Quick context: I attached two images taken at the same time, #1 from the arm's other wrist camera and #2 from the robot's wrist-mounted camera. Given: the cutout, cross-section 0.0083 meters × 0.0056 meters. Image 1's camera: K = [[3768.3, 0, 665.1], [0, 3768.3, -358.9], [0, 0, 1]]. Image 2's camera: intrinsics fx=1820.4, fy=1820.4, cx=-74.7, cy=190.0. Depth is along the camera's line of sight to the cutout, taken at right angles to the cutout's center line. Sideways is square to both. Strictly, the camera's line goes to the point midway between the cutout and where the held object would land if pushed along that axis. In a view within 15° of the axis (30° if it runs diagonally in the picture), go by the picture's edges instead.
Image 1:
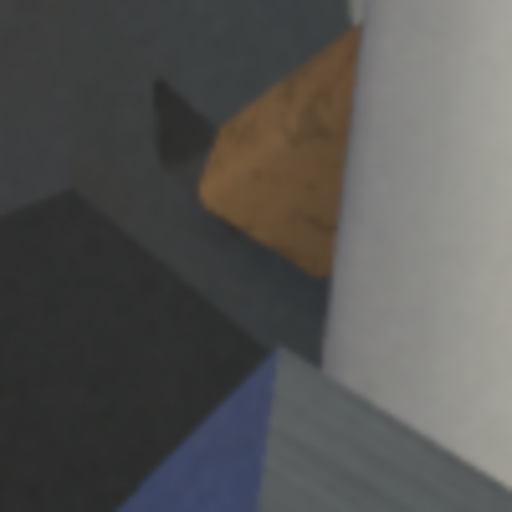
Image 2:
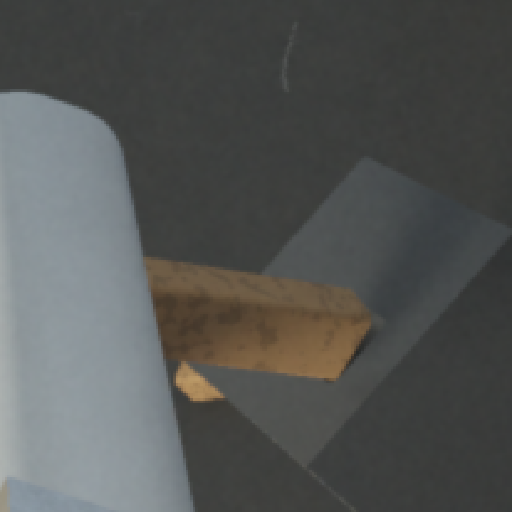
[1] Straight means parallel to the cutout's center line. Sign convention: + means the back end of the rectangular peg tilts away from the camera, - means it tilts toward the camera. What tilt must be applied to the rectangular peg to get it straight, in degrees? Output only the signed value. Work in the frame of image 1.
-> +27

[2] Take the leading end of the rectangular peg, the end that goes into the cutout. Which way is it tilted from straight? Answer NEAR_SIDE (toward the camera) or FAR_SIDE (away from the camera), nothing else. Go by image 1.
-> FAR_SIDE

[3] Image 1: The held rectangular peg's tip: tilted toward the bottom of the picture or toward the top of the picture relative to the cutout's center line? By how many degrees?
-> Down, 10°

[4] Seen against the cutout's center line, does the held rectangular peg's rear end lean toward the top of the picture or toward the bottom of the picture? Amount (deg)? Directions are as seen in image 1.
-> Up, 10°

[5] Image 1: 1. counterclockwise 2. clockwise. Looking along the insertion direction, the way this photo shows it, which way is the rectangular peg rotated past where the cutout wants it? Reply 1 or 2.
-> 2

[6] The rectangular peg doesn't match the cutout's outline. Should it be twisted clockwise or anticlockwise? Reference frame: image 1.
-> anticlockwise

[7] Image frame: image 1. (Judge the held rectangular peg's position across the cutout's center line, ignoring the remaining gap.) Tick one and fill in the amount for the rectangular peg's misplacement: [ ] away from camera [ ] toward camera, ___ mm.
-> Toward camera, 2.6 mm

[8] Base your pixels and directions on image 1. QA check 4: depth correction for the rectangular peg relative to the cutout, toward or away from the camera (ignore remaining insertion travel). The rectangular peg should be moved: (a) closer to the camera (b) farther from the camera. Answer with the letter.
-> b

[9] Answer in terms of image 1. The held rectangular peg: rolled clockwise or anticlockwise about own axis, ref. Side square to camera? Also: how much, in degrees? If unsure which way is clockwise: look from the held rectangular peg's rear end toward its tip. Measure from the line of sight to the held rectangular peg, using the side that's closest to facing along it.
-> Anticlockwise, 28°
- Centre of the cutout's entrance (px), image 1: [199, 156]
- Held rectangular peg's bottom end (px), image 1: [277, 199]
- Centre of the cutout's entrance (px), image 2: [346, 343]
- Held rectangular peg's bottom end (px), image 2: [340, 333]
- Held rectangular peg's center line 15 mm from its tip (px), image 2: [215, 316]
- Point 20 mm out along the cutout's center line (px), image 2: [217, 223]
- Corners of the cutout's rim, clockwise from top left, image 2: [360, 303], [388, 321], [332, 385], [305, 365]
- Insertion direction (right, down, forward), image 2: [0.70, 0.60, 0.38]
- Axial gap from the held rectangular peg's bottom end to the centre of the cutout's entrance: 4.2 mm
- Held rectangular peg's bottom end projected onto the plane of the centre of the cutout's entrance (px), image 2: [367, 358]
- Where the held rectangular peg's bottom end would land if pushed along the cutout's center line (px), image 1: [202, 228]

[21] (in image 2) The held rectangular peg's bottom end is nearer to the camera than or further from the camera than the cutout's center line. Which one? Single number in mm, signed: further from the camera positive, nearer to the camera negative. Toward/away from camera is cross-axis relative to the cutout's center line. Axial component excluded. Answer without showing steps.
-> -4.2

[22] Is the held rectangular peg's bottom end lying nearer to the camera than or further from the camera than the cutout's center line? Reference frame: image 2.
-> Nearer
